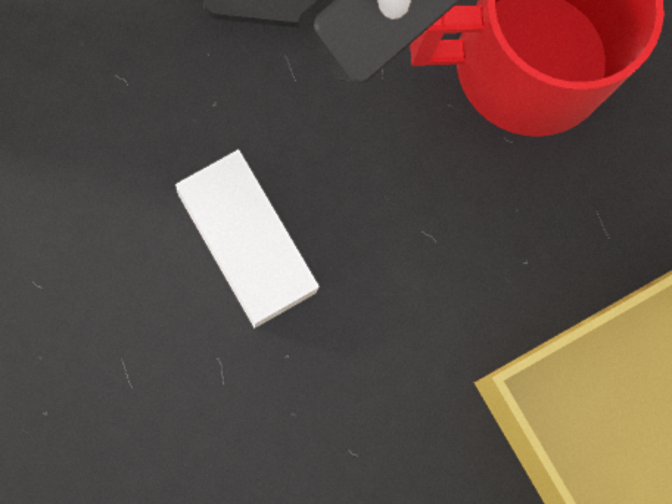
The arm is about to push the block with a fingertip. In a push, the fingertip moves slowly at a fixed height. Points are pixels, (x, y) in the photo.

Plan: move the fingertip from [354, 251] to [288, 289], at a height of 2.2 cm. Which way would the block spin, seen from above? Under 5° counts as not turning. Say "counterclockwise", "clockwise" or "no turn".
clockwise
